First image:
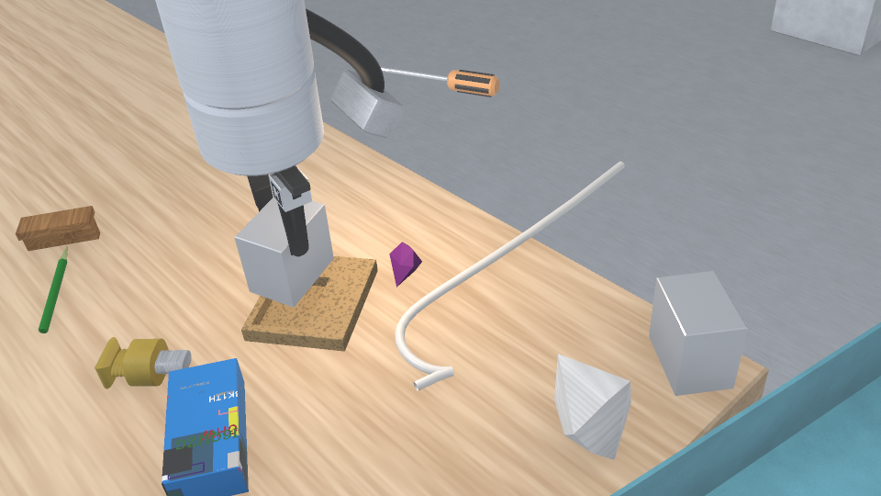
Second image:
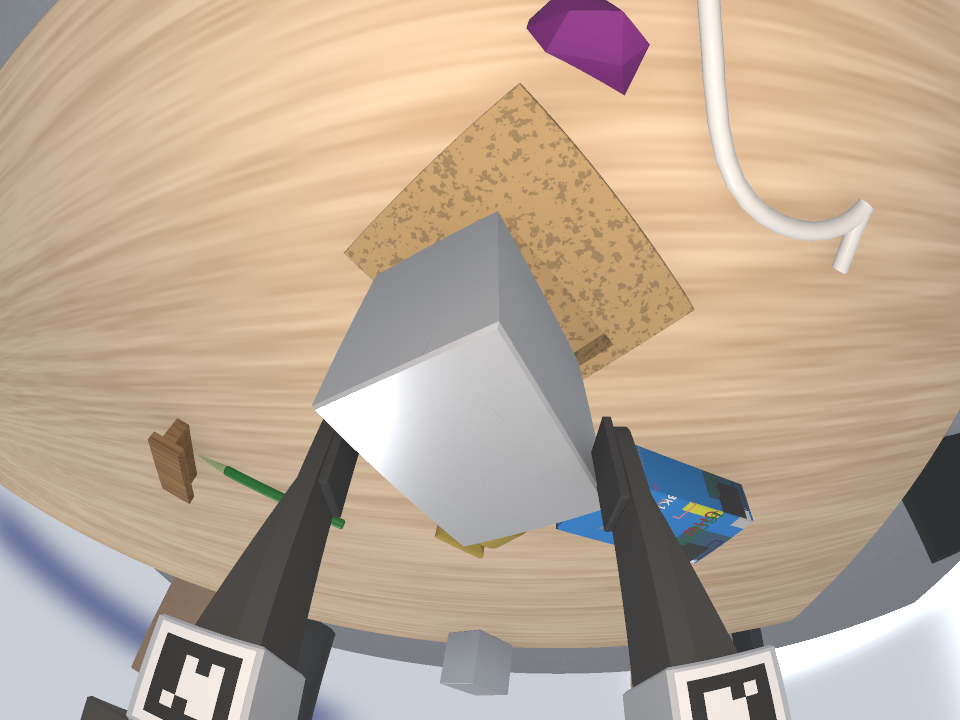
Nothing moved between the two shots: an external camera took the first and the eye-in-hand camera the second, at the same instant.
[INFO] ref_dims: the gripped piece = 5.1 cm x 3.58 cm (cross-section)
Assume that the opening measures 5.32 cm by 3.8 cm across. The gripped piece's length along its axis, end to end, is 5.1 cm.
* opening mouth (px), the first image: [291, 300]
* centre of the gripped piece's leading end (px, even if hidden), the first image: [292, 275]
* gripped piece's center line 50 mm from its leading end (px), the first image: [280, 221]
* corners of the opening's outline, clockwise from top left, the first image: [279, 273], [329, 277], [305, 329], [251, 324]
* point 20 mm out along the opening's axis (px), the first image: [286, 278]
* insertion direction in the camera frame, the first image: [0.07, 0.78, 0.62]
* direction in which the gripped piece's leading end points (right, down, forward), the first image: [0.03, 0.73, 0.68]
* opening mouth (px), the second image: [513, 320]
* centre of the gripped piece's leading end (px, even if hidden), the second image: [483, 319]
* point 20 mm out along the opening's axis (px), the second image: [509, 358]
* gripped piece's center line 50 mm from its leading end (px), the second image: [476, 464]
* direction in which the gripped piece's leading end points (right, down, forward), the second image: [0.03, -0.59, 0.81]
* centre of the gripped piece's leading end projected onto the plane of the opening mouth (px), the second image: [488, 297]
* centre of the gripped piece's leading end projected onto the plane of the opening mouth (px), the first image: [296, 289]
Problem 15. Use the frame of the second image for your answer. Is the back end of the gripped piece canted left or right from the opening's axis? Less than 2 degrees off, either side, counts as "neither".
right
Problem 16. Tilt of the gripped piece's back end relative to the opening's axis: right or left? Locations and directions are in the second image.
right
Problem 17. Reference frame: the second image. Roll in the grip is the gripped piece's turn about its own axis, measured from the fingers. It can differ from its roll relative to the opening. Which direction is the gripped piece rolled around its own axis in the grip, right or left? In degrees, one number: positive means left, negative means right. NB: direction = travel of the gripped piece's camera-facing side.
+31.2
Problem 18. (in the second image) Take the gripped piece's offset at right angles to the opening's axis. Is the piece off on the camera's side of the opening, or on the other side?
the camera's side
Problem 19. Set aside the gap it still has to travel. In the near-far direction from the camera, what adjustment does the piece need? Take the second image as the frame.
Move it farther from the camera.
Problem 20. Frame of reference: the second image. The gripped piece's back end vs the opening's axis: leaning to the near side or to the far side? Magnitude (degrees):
far side, 0.5 degrees
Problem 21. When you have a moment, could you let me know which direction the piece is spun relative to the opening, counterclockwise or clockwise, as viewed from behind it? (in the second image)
Clockwise
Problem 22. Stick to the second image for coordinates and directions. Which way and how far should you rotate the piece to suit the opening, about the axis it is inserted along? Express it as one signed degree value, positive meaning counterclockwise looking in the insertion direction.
+14.3°
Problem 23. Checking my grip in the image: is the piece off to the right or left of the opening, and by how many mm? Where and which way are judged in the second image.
Left, 8.7 mm
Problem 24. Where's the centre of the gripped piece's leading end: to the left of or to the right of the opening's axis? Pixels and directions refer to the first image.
right
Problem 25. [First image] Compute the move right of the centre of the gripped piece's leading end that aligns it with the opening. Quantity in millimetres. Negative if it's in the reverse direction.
-4.4
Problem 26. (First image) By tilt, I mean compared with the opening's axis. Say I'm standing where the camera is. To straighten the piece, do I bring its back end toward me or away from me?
Away
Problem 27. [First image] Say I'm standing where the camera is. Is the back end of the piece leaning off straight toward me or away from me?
Toward
